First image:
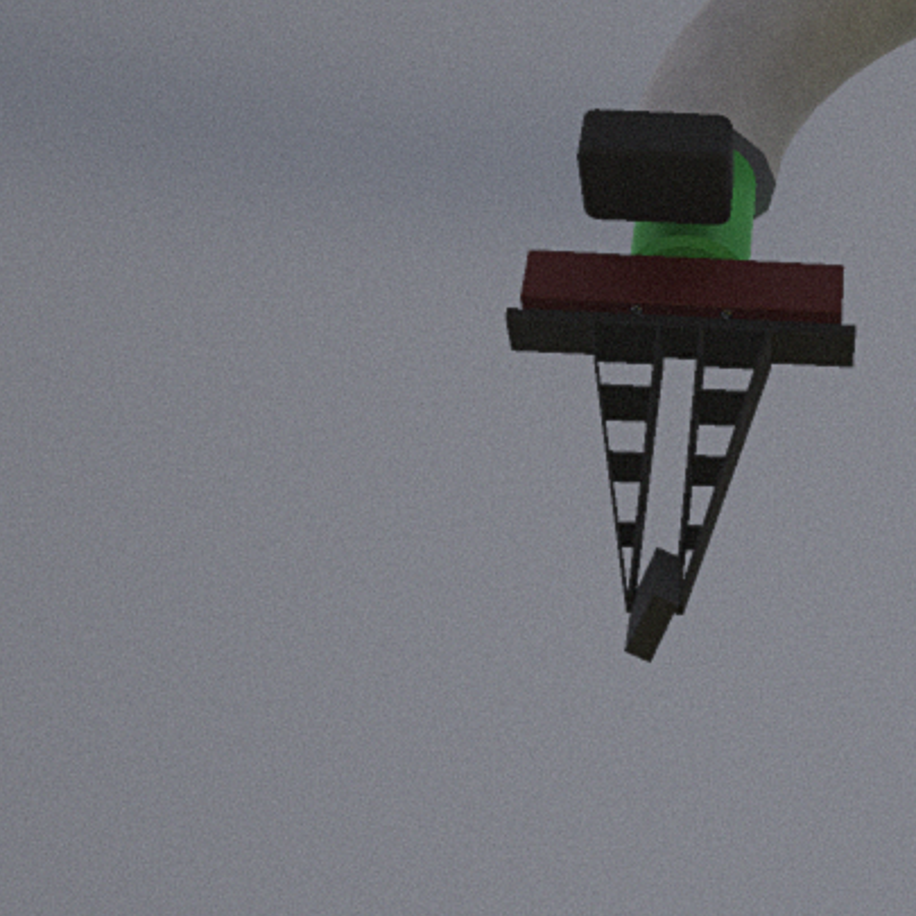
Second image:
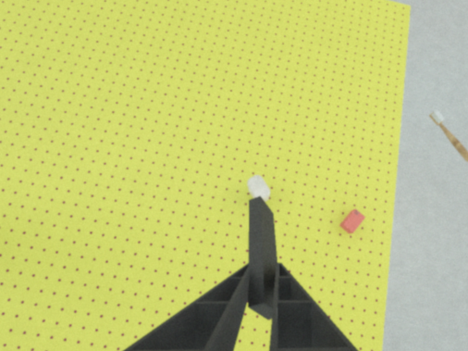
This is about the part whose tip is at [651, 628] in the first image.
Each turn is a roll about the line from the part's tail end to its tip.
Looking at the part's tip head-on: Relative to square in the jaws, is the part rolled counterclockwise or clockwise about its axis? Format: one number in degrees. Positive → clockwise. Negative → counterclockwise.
23
